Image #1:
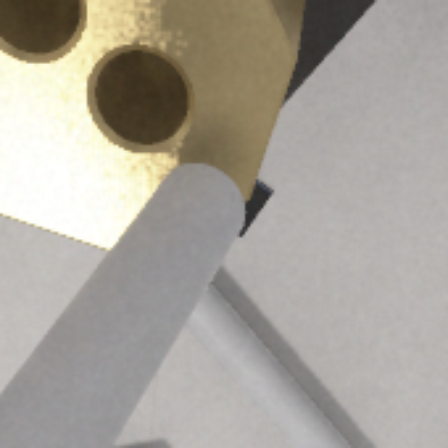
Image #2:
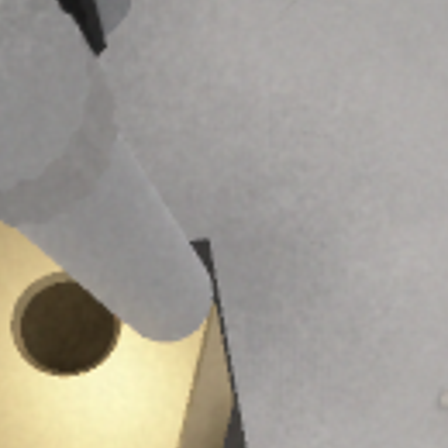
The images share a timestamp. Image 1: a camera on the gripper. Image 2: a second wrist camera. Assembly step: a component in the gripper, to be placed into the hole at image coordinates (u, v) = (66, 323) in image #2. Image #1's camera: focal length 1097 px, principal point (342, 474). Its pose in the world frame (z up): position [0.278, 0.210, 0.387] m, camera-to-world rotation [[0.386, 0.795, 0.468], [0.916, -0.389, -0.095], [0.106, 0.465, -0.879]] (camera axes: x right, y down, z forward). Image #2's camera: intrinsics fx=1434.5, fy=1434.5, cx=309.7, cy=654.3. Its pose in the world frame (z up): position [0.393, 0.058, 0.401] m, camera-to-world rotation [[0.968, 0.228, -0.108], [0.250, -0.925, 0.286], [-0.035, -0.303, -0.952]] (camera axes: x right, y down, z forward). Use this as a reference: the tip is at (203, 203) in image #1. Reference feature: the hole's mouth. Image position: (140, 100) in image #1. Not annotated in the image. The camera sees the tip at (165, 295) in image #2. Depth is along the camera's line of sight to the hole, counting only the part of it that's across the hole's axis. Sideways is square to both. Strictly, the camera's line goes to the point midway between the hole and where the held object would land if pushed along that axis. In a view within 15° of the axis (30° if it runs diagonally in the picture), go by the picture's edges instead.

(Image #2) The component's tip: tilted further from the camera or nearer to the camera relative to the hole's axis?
Further
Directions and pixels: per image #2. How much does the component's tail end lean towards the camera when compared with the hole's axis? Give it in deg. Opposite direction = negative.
11
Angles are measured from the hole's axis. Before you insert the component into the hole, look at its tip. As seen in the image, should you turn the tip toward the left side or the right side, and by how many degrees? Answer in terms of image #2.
The left side, 7 degrees
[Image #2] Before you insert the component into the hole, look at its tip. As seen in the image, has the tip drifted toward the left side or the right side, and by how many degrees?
The right side, 7 degrees
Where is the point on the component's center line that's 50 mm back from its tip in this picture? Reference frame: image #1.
(108, 345)
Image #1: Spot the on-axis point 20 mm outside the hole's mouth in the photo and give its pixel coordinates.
(123, 132)
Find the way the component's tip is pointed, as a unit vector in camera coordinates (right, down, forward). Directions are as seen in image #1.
[0.21, -0.63, 0.75]
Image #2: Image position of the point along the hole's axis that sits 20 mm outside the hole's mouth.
(46, 279)
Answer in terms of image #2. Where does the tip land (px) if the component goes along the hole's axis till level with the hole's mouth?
(172, 321)
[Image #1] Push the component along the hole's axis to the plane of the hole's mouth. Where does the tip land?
(210, 181)
